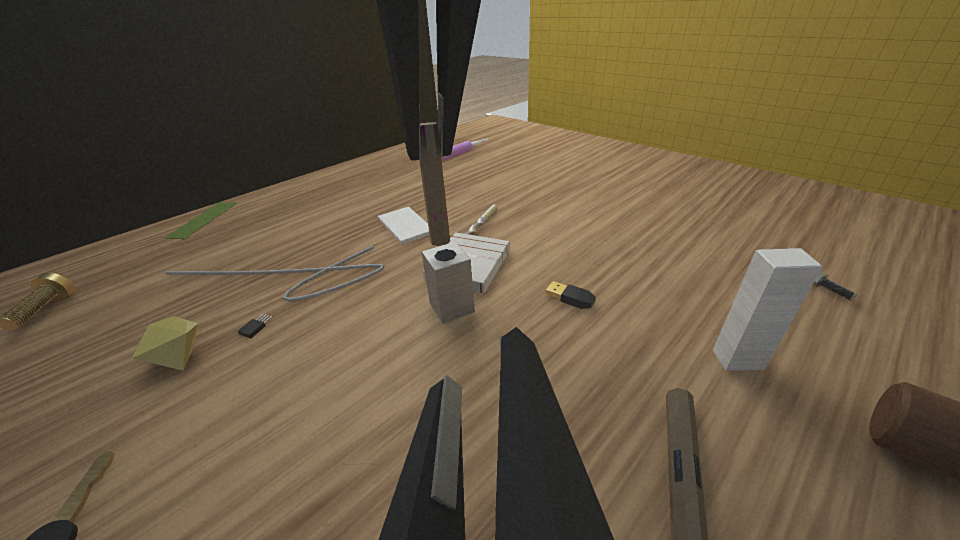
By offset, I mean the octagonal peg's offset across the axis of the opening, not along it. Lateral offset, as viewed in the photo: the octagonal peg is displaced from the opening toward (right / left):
Left
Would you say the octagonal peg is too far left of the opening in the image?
Yes
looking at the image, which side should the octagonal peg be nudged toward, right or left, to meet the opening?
right
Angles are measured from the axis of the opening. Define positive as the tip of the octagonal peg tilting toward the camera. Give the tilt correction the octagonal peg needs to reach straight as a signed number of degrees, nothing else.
-9
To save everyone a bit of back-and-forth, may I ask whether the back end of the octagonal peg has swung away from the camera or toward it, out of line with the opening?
Away
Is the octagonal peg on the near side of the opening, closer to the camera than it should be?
No
